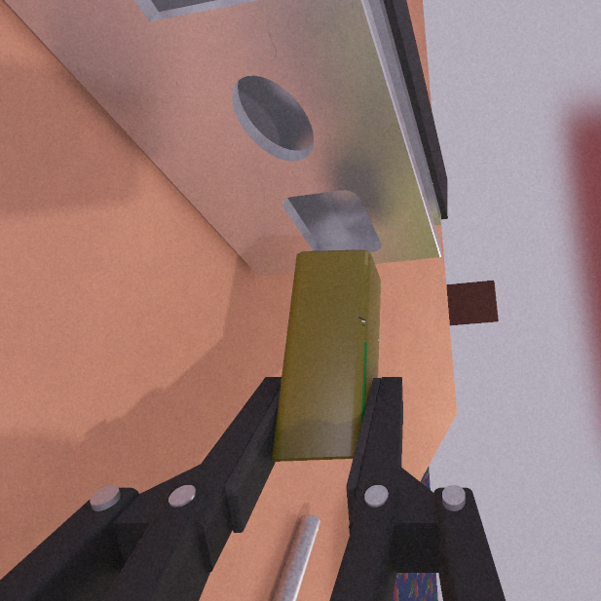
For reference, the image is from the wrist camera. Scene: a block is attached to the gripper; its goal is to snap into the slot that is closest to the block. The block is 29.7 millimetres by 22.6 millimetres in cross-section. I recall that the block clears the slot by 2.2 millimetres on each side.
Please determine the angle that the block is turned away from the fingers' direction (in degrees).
47°
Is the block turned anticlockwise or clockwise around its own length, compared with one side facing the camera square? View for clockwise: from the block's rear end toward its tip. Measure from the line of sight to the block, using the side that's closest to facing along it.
Anticlockwise
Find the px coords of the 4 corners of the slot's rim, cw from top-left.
[277, 198], [355, 188], [384, 250], [318, 258]
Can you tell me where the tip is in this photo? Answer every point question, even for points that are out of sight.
[342, 267]
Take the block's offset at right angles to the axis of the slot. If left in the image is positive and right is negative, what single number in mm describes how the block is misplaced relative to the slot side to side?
-5 mm
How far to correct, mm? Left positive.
5 mm
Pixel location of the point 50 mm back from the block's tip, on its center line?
[330, 433]
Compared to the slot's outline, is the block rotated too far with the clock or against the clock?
with
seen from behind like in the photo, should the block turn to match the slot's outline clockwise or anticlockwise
anticlockwise
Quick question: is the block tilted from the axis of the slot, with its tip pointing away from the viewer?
No
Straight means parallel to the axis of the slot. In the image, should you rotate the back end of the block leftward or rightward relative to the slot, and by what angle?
Leftward, 6°
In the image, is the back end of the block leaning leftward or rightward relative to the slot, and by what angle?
Rightward, 6°
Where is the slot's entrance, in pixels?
[335, 226]
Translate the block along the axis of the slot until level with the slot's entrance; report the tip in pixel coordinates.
[349, 226]
